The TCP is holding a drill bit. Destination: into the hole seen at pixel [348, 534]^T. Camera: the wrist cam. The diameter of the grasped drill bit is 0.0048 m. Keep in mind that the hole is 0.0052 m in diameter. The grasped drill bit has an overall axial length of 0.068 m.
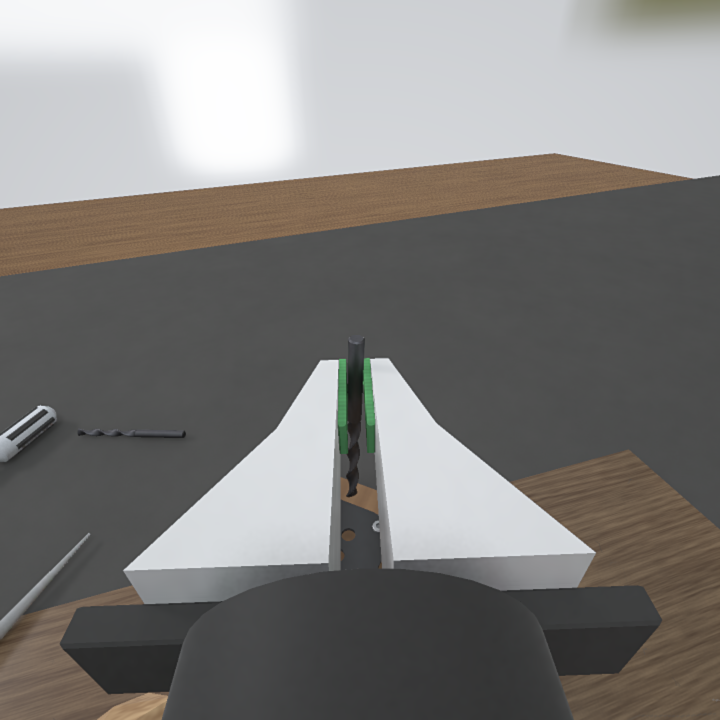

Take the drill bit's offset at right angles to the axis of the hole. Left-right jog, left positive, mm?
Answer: 2.0 mm
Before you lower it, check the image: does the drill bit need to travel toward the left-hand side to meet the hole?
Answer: Yes
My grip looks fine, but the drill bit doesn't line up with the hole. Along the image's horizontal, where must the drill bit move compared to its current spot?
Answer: To the left of it.
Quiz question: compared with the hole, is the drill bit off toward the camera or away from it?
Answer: Away from it
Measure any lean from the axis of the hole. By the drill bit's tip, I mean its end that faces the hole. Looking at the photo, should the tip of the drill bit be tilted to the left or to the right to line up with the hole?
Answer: To the right.
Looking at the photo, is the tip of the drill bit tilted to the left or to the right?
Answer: To the left.
